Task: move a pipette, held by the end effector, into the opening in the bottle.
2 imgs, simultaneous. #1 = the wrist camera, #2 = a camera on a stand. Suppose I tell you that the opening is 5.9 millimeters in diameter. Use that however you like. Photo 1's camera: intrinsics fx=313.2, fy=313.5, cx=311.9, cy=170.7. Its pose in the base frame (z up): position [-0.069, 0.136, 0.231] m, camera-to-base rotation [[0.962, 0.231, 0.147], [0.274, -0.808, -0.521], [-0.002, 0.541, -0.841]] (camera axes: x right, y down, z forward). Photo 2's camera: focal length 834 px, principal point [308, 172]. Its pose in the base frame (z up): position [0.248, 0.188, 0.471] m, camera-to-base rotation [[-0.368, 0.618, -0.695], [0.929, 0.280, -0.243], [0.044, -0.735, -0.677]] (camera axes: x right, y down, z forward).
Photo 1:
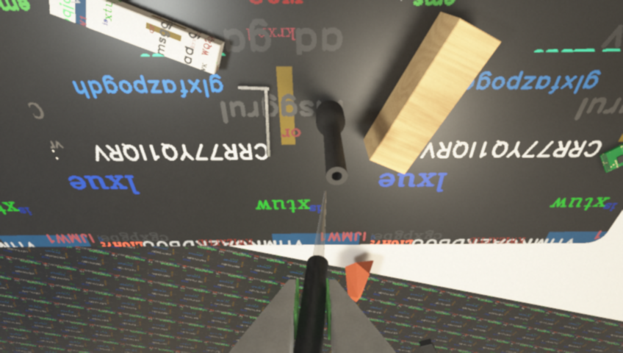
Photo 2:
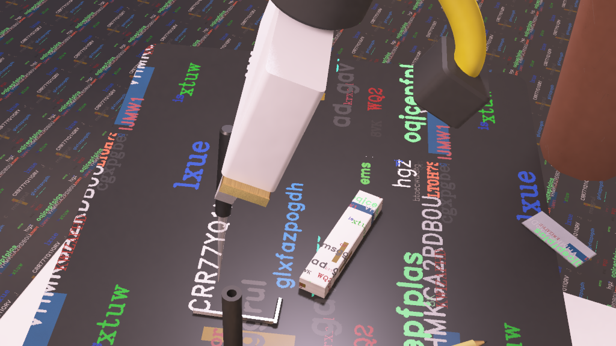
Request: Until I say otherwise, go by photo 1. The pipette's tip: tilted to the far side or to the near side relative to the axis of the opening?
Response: Far side

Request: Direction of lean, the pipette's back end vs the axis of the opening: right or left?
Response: Left

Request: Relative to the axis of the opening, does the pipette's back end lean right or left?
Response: Left

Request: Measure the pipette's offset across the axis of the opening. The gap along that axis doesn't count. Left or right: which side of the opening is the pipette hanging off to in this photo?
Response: left

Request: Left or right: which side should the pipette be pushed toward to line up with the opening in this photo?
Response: right

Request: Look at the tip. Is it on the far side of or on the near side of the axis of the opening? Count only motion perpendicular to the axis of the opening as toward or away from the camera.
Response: Far side

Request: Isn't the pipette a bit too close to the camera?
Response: No
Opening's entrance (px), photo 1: [336, 176]
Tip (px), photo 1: [325, 191]
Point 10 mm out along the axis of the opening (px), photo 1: [338, 186]
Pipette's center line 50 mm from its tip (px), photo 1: [318, 256]
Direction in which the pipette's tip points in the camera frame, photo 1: [0.10, -0.49, 0.87]
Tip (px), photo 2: [218, 281]
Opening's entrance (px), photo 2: [231, 293]
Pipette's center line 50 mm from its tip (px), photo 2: [222, 217]
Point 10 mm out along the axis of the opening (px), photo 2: [231, 282]
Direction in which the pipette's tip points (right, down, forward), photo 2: [-0.11, 0.79, 0.61]
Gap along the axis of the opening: 2 mm
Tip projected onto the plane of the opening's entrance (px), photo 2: [218, 283]
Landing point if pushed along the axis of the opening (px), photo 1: [325, 189]
